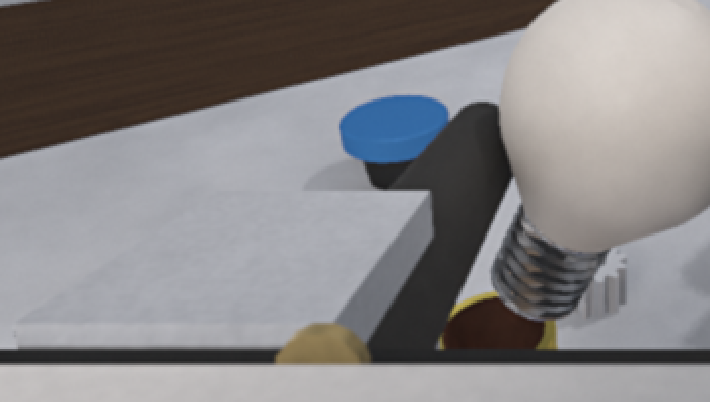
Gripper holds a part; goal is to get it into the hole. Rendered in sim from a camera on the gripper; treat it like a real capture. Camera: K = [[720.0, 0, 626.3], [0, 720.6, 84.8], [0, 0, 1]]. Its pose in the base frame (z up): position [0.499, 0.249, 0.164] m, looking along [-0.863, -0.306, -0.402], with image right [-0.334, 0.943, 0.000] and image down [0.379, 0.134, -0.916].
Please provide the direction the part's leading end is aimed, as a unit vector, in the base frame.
[0.07, -0.41, -0.91]

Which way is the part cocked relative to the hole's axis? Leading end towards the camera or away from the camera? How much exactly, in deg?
away, 10°

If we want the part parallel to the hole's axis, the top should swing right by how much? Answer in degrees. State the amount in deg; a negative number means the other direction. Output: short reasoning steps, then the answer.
Leading end at [534, 284]
50 mm back along its center line: [658, 48]
If it were straight, that would be at [517, 9]
The difference has a component of 133.2 px right
At about 6.84 px/mm, that's 133.2 / 6.84 = 19.5 mm
Its top leans asin(19.5 / 50) = 23° that way, so its leading end points left
Answer: -23

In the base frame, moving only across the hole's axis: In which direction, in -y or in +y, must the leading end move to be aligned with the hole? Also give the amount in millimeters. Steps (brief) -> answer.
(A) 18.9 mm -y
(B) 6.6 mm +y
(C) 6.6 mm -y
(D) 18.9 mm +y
Move right ≈ -7.6 mm, along [-0.51, 0.86, 0.00]
Move away from the camera ≈ 0.1 mm, along [-0.86, -0.51, 0.00]
y: -7.6 × 0.86 + 0.1 × -0.51 = -6.6 mm
Answer: C

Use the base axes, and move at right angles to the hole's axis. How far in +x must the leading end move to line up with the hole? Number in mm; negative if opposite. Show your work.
Move right ≈ -7.6 mm, along [-0.51, 0.86, 0.00]
Move away from the camera ≈ 0.1 mm, along [-0.86, -0.51, 0.00]
x: -7.6 × -0.51 + 0.1 × -0.86 = 3.8 mm
Answer: +3.8

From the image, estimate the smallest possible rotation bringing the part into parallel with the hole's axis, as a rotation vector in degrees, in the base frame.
[24, 4, 0]

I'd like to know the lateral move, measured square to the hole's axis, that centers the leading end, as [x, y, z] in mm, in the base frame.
[3.8, -6.6, 0.0]

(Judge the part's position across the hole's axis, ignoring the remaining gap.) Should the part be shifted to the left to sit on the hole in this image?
Yes
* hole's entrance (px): [494, 330]
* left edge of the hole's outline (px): [442, 337]
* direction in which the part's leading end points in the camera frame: [-0.41, 0.80, 0.44]
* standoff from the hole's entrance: 9.0 mm
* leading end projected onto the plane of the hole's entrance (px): [537, 324]
